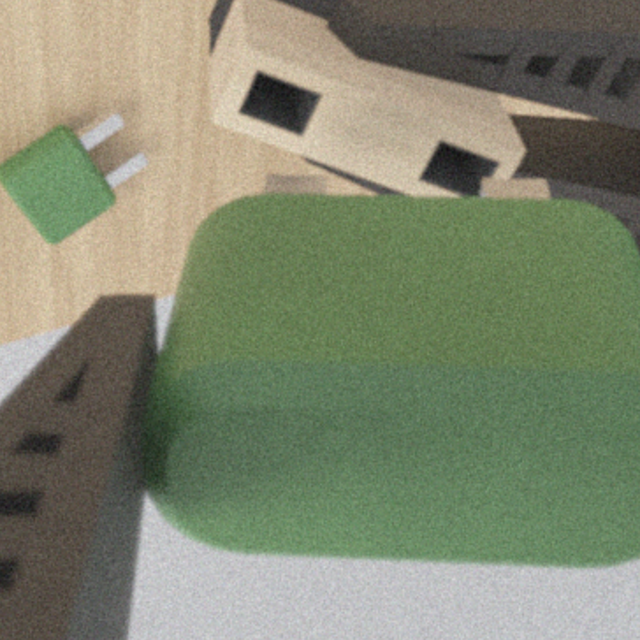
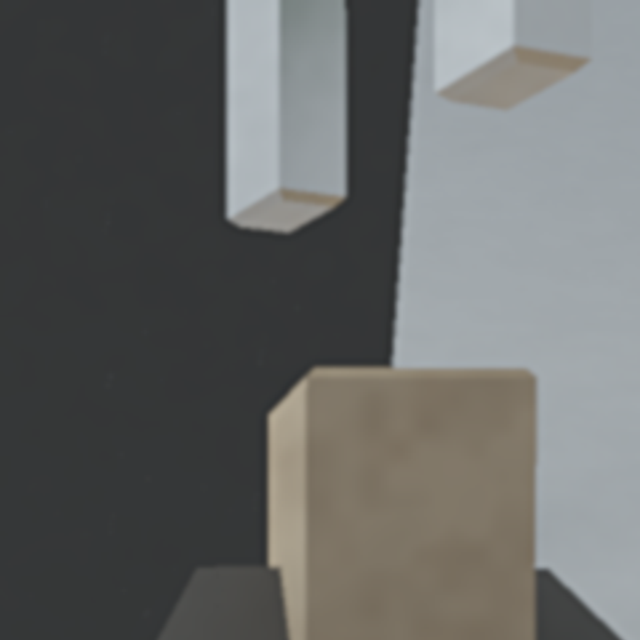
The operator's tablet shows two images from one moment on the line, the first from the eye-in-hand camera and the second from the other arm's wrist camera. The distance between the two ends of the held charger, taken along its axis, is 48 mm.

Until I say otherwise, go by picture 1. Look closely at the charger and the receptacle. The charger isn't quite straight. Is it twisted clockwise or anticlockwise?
anticlockwise

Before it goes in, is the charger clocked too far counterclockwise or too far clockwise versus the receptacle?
counterclockwise

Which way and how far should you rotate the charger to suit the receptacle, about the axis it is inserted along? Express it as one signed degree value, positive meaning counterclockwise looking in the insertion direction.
-24°

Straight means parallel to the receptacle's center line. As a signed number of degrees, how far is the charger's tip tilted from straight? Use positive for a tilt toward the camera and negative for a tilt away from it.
-5°

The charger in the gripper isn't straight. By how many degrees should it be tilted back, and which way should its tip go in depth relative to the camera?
5°, tip toward the camera

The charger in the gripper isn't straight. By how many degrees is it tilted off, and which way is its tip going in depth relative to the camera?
5°, tip away from the camera

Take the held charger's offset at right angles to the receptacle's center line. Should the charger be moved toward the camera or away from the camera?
toward the camera

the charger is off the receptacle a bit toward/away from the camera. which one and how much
away, 1 mm

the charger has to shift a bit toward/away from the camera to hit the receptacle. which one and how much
toward, 1 mm

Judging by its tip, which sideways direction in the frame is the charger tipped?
Right

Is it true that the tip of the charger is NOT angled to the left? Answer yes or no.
yes

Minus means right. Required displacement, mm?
2 mm

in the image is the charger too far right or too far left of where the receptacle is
too far right
